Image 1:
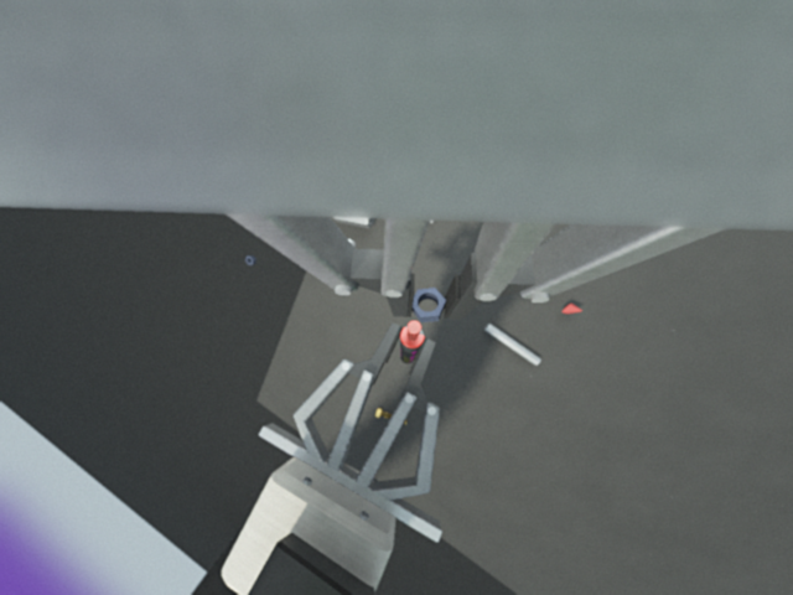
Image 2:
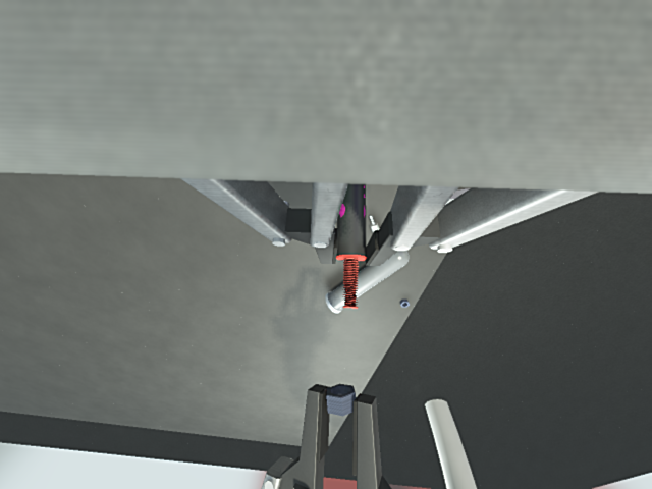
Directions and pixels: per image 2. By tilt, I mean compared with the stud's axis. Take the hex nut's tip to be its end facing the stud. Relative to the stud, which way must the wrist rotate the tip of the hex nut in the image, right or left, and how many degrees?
Right, 8 degrees
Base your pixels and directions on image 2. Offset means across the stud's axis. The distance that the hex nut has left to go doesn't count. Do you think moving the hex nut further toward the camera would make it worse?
No
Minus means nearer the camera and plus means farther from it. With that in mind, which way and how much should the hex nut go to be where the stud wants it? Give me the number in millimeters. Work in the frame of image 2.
-1 mm
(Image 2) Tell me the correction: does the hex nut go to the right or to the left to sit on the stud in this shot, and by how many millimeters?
To the right, 4 millimeters
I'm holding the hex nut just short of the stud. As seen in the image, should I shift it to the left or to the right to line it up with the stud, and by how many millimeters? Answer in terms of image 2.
To the right, 4 mm
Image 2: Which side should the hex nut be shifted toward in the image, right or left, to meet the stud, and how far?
Right, 4 mm
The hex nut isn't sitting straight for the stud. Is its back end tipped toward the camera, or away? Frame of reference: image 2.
Away
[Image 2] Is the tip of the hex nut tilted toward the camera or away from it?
toward
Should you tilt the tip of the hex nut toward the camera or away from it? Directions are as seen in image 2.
away
